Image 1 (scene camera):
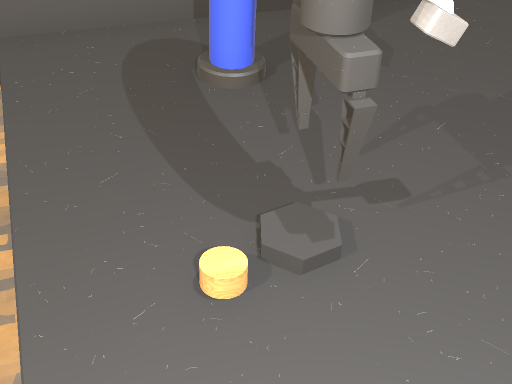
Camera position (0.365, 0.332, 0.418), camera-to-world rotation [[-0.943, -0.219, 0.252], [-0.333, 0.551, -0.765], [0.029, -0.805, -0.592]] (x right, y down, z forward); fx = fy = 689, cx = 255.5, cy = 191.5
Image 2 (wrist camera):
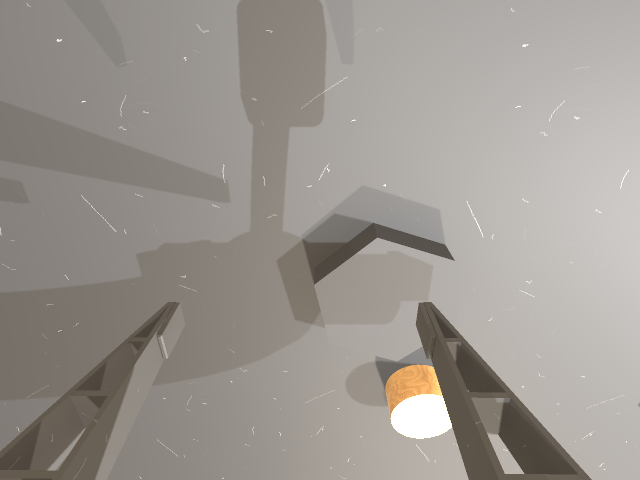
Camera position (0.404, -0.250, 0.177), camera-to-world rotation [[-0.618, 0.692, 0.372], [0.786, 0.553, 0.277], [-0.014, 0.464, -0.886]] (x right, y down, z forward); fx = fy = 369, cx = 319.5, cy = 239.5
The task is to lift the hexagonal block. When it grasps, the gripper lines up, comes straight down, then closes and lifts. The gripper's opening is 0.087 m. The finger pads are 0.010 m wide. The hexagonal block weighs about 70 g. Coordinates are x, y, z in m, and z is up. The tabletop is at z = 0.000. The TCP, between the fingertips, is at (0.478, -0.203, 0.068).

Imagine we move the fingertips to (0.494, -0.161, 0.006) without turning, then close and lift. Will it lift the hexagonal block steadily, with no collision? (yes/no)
no
